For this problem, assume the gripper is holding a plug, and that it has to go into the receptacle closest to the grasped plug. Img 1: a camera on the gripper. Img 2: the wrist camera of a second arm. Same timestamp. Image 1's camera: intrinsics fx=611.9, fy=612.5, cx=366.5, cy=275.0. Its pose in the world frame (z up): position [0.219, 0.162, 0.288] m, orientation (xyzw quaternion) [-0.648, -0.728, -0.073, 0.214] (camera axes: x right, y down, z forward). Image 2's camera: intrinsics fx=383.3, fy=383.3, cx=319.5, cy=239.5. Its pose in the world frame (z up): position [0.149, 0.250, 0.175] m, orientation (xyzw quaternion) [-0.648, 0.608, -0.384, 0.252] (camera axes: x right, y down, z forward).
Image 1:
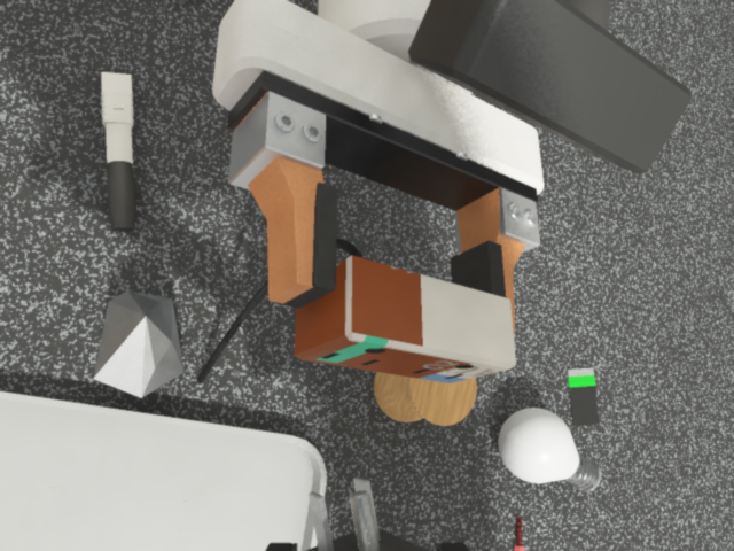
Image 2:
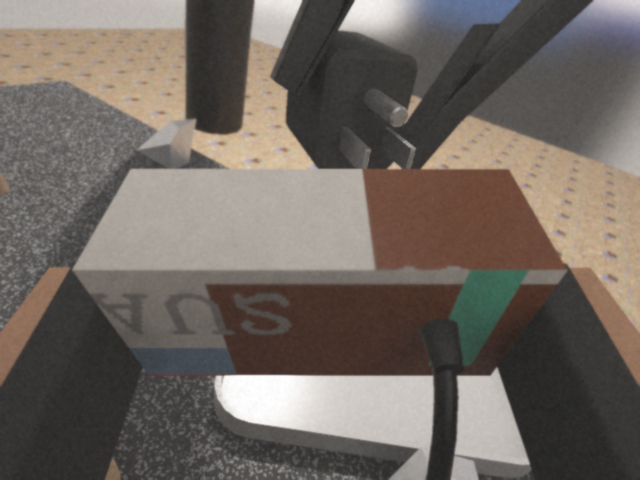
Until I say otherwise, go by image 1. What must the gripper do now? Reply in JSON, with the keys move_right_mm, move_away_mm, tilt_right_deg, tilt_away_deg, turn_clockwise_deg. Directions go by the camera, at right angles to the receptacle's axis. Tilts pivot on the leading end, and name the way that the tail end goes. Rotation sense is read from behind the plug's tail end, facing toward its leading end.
{"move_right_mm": 3.3, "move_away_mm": -2.1, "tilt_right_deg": -11, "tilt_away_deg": -17, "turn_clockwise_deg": 9}
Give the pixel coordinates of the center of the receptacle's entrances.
(361, 355)
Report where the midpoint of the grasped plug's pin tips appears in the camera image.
(347, 489)
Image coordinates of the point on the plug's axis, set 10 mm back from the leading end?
(355, 530)
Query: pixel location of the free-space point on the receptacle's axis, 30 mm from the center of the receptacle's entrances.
(361, 477)
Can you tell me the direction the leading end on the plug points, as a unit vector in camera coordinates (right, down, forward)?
[-0.19, -0.98, 0.07]
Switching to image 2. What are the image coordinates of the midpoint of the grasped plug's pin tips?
(394, 141)
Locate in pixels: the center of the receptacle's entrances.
(413, 224)
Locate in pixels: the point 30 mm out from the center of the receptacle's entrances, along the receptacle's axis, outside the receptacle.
(391, 134)
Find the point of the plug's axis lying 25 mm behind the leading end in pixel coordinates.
(353, 108)
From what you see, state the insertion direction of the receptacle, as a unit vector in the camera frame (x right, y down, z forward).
[0.00, 0.72, -0.70]
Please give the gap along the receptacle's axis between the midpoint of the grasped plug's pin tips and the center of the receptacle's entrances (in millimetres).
33 mm
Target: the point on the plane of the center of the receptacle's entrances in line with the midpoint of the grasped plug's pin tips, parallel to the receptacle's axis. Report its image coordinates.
(418, 238)
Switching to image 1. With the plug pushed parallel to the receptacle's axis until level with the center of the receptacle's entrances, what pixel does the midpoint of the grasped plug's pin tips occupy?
(349, 357)
